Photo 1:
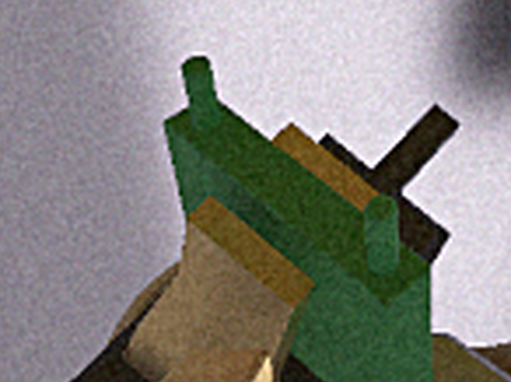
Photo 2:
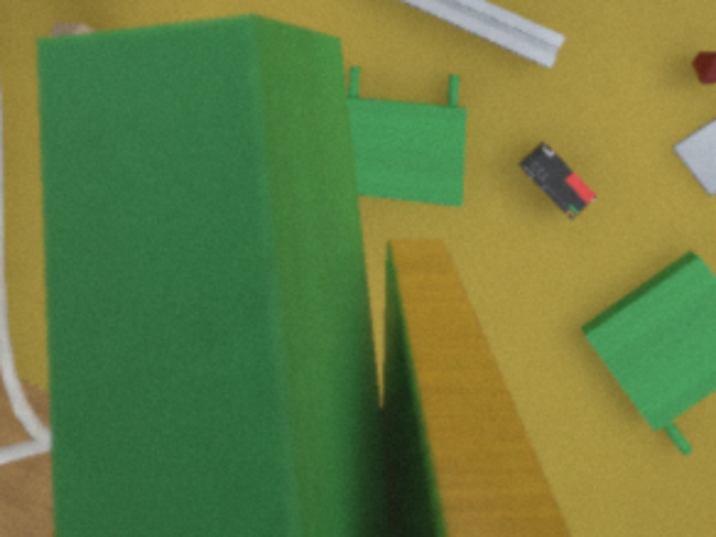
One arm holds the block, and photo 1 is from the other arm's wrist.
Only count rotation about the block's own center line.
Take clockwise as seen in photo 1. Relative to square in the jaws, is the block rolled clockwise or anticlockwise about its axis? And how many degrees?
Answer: 6 deg clockwise

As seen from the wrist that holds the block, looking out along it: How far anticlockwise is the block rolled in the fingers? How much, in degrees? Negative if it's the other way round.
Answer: 6

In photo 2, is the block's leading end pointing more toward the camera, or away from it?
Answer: Away

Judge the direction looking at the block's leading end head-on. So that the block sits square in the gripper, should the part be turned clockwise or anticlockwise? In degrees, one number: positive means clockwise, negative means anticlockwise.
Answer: -6
